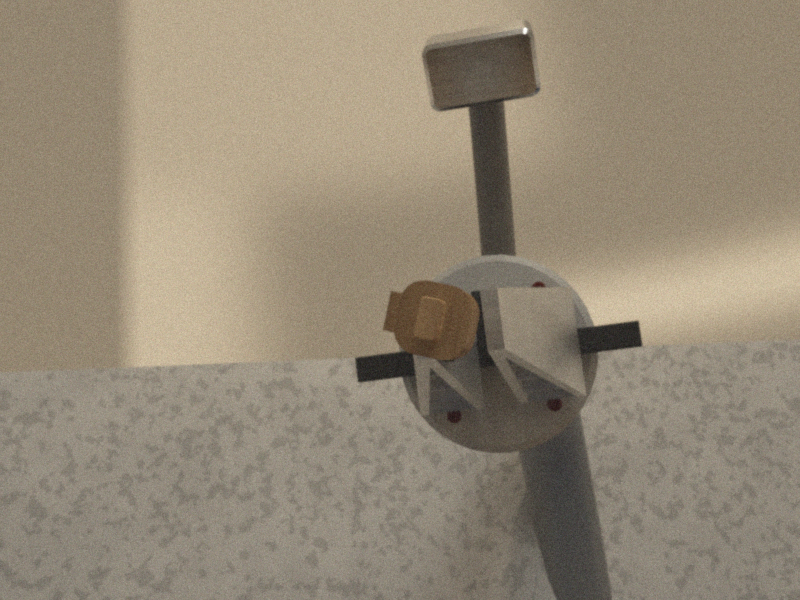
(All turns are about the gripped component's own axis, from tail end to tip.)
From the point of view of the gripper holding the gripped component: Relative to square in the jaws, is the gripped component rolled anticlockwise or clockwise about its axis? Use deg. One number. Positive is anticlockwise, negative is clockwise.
19
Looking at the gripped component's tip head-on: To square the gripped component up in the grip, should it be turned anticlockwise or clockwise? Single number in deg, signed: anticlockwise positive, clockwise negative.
19
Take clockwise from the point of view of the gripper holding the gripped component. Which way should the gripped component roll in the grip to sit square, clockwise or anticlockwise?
Clockwise
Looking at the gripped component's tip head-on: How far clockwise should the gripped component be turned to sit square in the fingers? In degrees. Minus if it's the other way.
-19
